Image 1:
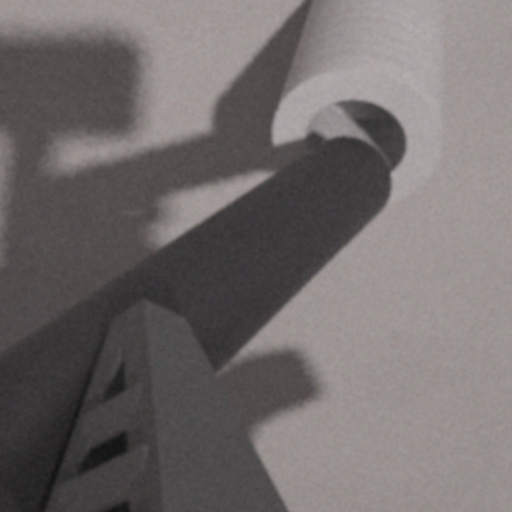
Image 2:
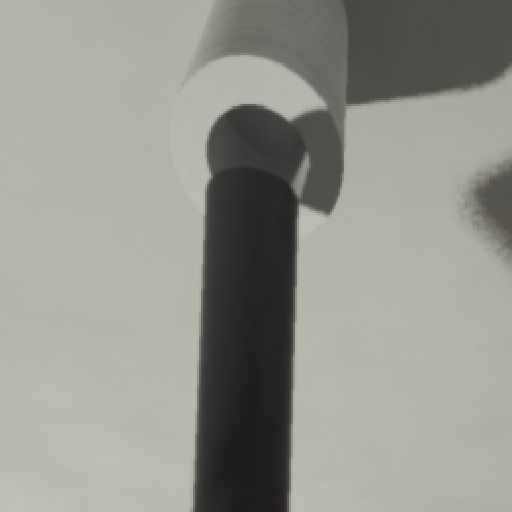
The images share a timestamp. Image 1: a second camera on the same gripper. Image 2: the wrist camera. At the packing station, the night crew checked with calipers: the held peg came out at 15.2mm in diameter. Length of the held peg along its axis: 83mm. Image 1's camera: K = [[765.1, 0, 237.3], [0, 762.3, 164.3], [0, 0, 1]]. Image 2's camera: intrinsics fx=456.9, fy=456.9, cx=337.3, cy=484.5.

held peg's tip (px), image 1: (348, 179)
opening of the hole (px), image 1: (355, 142)
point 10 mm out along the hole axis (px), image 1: (349, 176)
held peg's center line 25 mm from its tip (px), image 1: (282, 232)
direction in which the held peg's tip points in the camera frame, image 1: [0.49, -0.29, 0.82]
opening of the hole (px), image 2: (258, 165)
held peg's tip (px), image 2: (252, 201)
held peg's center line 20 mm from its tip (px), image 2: (248, 319)
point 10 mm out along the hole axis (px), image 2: (252, 199)
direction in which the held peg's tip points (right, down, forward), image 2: [0.02, -1.00, 0.06]
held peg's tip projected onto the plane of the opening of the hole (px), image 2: (259, 165)
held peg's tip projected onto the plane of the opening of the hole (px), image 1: (354, 143)

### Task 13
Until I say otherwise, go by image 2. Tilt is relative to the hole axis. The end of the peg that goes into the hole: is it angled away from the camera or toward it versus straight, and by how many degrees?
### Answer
Toward the camera, 23°

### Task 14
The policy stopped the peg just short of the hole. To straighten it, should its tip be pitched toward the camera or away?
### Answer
Its tip should be pitched away from the camera.

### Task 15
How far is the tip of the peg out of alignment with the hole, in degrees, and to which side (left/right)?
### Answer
8 degrees, left

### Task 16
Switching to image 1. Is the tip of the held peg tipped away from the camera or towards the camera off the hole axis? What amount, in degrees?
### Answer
16° away

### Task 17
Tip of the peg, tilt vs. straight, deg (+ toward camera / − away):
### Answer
-16°
